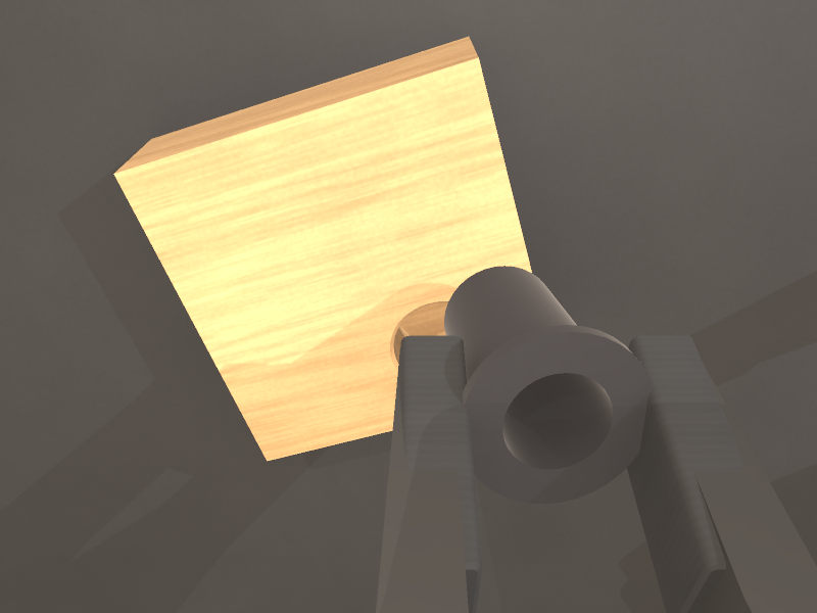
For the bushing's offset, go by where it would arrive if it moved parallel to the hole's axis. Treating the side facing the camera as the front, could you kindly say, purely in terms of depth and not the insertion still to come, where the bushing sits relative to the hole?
In front of it
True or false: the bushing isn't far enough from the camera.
True
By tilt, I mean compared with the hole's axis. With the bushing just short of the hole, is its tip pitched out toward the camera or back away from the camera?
Back away from the camera
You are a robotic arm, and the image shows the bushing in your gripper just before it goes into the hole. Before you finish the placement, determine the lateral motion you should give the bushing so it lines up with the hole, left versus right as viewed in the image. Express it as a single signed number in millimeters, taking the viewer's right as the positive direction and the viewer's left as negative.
-10.2 mm
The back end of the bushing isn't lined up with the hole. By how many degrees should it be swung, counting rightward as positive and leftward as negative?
-7°
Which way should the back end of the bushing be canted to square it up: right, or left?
It should be canted left.
